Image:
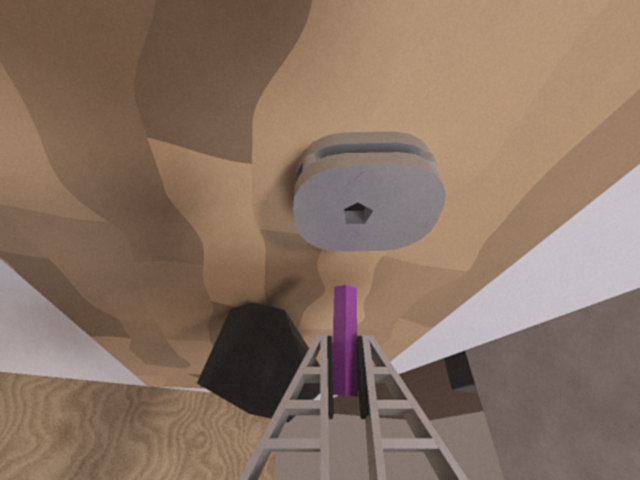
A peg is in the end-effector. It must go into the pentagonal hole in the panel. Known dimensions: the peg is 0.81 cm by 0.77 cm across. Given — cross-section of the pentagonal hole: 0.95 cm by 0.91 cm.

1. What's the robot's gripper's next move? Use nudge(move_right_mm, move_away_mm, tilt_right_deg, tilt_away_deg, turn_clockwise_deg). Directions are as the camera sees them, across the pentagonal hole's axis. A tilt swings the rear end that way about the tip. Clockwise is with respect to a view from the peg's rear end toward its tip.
nudge(5.4, -31.4, 4, -11, -1)
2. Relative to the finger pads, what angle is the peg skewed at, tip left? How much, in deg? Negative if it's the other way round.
-3
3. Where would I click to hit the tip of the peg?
(345,288)
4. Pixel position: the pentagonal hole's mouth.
(356,214)
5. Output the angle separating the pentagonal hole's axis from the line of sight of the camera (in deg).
47°
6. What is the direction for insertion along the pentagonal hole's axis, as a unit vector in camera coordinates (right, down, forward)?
[0.00, -0.78, 0.62]
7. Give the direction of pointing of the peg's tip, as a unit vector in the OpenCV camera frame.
[0.05, -0.89, 0.45]
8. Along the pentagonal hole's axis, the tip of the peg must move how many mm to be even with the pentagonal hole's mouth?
6.2 mm
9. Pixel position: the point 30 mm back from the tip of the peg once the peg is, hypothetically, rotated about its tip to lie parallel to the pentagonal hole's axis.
(350,377)
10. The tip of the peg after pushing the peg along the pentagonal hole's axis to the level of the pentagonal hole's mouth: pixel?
(344,273)
